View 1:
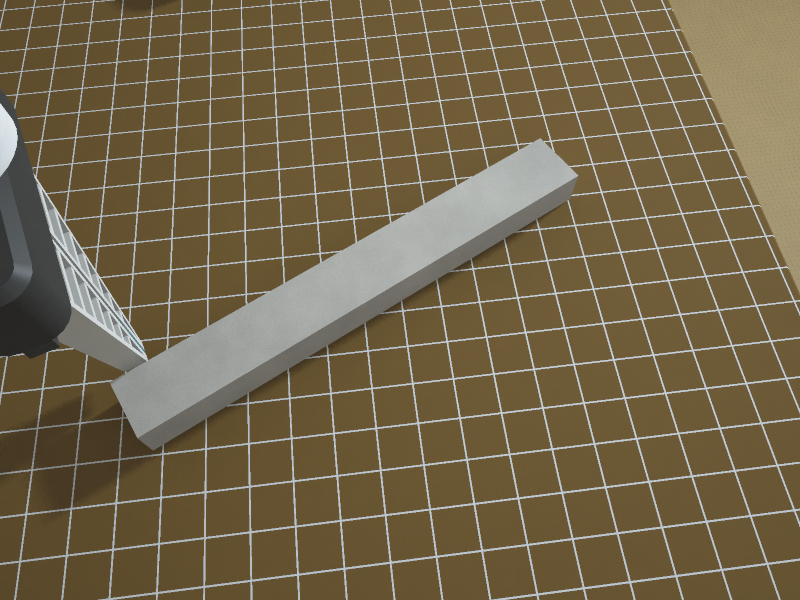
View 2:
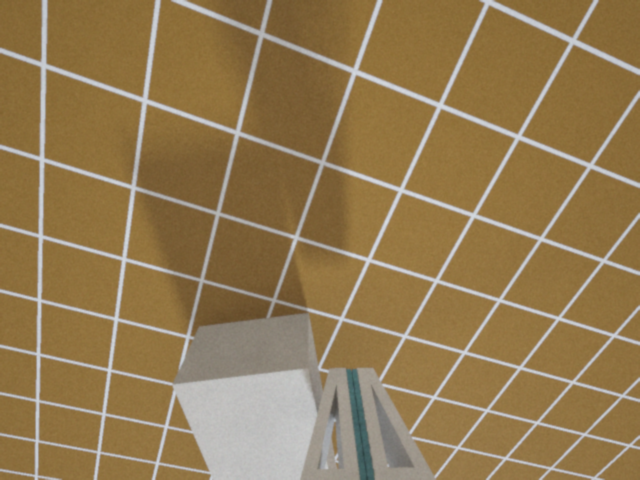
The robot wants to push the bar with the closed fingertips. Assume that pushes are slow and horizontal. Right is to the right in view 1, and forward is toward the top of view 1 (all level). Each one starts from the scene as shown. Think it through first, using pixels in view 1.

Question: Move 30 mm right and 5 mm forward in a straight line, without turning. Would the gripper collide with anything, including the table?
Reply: Path of the gripper's tip: [133, 357] to [197, 347]
Height above the table: 14 mm to 14 mm
After 3 mm, a finger hits the bar at [151, 358].
Answer: Yes

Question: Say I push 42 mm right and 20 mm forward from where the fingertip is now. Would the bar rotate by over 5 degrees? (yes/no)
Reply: Center of mass: [362, 281]
Path: [133, 357] to [227, 318]
Looking along the push, its line passes 8 mm left of the center of mass.
The fingertip meets that side 82° from head-on, so it slides along it, and the force ends up near the center of mass.
Answer: no
